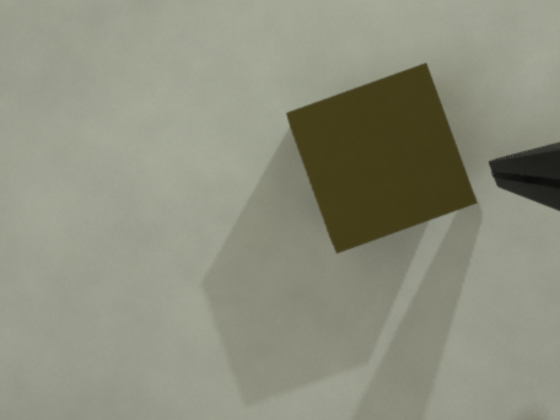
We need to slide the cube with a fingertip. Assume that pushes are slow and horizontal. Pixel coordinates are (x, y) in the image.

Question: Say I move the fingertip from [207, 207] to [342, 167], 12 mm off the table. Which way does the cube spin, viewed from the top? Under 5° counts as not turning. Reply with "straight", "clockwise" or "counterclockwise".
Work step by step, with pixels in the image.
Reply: In the image, it goes mostly right.
The center of mass is at [372, 160]. Projected to the push's height, it's at [367, 160].
The push's line passes through the center of mass.
Pushing right, through the center of mass, slides it with almost no turn.
Answer: straight
